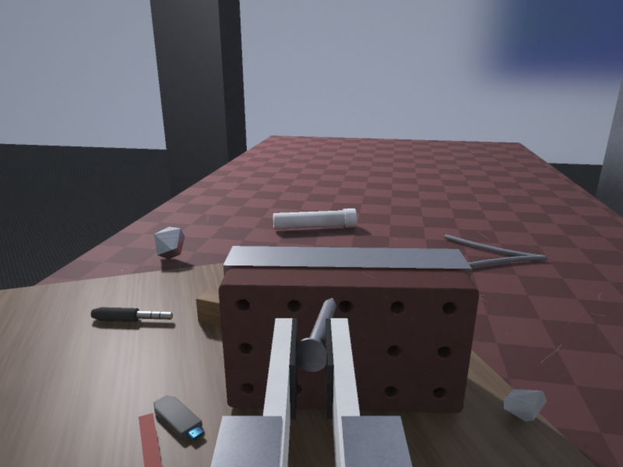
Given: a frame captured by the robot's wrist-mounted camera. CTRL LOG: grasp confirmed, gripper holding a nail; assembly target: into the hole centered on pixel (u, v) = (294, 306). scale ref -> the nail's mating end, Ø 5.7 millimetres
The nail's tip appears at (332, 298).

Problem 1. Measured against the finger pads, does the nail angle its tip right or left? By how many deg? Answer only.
10.3 degrees right

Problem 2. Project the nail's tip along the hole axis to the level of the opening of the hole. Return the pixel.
(331, 262)

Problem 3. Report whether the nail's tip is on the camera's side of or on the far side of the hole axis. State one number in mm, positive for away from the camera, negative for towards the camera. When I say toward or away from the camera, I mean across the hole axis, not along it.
-29.2

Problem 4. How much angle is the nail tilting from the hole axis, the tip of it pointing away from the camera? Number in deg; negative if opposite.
+6.9

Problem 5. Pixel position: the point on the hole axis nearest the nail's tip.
(288, 348)

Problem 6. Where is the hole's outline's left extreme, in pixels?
(287, 306)

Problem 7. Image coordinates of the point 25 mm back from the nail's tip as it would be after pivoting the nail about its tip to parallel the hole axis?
(332, 327)

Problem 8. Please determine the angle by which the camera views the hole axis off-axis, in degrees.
30.0

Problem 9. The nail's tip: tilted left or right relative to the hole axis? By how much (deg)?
8.9 degrees right
